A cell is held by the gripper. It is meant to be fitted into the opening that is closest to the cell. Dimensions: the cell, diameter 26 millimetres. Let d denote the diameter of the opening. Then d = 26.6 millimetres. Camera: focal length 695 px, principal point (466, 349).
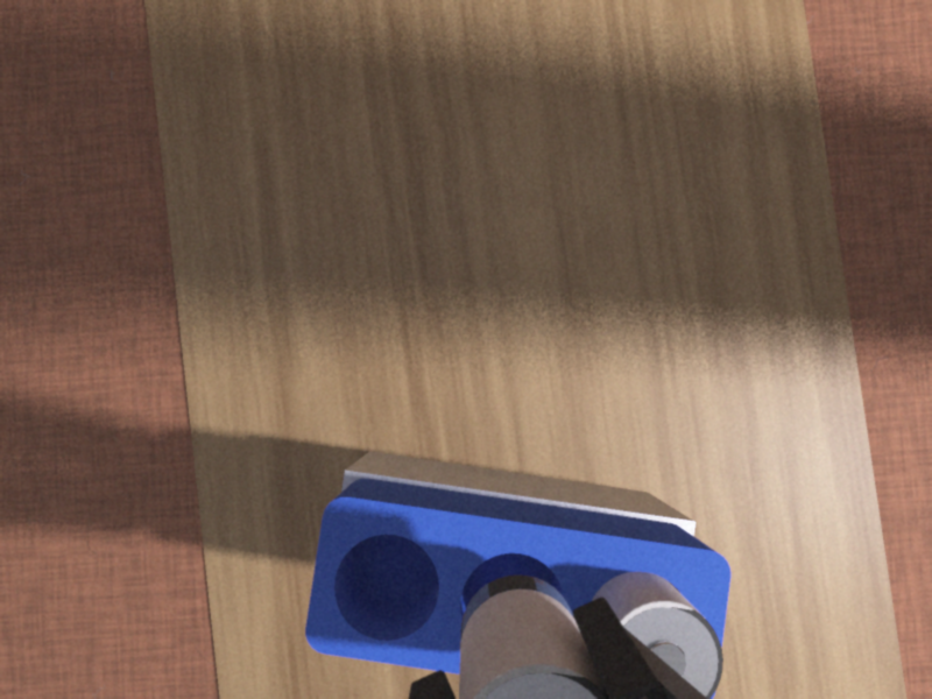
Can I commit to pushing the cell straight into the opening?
Yes. It's lined up and straight, so guide it straight in.
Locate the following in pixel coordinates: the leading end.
(518, 632)
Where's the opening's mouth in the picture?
(512, 605)
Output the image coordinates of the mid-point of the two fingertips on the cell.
(525, 680)
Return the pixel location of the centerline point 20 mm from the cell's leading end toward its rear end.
(525, 669)
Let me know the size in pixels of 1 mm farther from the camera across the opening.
4.0
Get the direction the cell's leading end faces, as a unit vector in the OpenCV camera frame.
[0.00, 0.04, 1.00]
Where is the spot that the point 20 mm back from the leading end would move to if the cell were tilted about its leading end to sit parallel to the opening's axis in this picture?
(525, 669)
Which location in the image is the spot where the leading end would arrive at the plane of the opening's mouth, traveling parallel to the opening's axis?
(512, 606)
